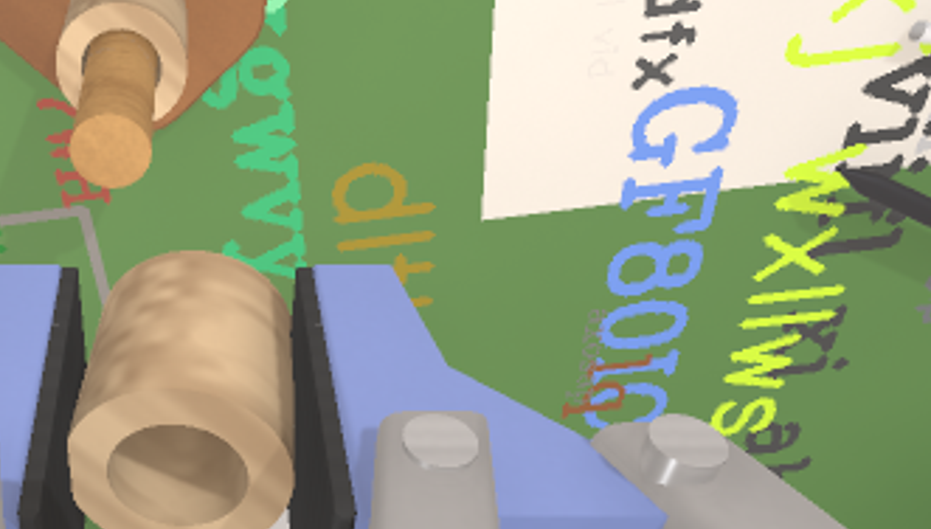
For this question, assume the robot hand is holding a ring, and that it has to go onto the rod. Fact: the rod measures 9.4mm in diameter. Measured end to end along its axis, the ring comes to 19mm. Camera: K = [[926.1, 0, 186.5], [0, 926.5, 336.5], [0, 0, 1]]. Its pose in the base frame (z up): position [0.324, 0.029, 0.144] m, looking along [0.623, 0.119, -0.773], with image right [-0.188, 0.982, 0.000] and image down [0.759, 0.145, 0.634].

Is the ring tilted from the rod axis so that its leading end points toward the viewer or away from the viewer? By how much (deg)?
2° away
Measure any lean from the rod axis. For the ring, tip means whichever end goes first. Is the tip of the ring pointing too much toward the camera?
No
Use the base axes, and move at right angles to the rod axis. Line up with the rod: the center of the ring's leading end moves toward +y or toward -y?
-y
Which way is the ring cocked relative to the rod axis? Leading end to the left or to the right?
right
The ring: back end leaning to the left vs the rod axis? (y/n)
yes
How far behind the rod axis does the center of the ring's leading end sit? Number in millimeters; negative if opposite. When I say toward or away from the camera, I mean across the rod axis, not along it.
2.0
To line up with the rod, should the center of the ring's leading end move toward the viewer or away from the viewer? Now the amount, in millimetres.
2.0 mm toward
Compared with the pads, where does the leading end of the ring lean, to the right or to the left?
right
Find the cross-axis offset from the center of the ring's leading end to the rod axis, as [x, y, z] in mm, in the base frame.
[-0.9, -10.0, 0.0]
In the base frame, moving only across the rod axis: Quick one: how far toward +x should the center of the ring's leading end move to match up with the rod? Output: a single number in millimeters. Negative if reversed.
-0.9
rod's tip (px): [110, 152]
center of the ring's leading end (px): [196, 330]
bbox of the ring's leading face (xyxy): [102, 249, 292, 402]
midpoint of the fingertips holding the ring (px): [187, 359]
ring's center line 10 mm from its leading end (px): [187, 401]
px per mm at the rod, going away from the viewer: 7.8
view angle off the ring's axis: 37°
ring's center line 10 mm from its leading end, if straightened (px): [197, 405]
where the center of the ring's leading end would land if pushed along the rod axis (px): [194, 173]
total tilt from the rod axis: 6°
